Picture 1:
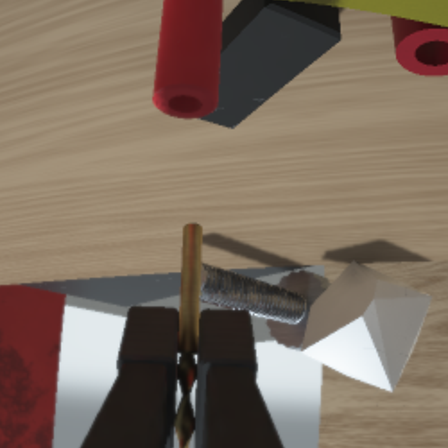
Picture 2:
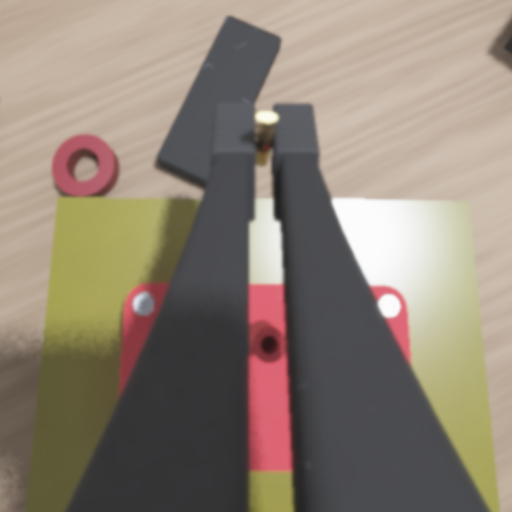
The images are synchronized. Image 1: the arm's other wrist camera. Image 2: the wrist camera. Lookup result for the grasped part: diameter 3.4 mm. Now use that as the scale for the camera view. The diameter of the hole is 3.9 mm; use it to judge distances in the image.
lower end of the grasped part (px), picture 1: [193, 225]
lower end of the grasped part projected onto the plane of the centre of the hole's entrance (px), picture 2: [261, 160]
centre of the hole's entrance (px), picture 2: [269, 344]
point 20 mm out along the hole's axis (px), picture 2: [274, 352]
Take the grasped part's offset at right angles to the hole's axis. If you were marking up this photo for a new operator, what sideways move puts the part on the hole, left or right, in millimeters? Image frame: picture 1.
Left, 2.3 mm
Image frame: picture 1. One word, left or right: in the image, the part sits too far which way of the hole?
right
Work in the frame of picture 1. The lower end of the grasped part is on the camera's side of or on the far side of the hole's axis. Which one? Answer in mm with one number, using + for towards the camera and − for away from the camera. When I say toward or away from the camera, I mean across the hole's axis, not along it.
-40.3
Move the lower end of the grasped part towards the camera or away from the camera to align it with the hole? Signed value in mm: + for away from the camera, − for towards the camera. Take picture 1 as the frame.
-40.3
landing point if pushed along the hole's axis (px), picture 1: [193, 224]
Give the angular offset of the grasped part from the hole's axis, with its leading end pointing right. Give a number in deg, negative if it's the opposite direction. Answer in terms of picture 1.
-1.3
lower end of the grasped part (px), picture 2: [261, 160]
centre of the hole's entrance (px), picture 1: [185, 104]
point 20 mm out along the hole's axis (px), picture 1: [172, 271]
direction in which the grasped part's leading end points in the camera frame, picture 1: [0.04, -0.98, 0.19]
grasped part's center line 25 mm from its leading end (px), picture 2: [263, 142]
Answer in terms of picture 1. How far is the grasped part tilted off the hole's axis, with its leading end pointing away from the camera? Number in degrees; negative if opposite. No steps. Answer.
2.4
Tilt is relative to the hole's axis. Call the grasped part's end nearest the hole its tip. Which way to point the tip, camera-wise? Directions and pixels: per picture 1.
Toward the camera.
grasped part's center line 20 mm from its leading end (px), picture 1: [188, 336]
